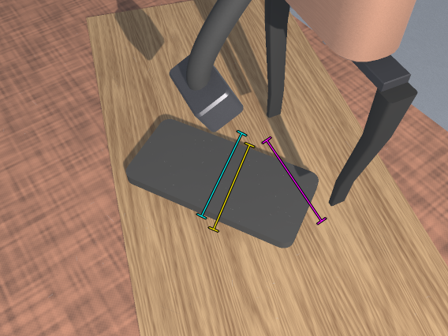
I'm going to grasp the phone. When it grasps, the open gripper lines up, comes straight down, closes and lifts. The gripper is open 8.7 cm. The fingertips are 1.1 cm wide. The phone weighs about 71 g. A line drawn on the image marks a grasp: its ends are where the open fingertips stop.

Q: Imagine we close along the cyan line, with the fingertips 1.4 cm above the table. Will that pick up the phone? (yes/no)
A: no
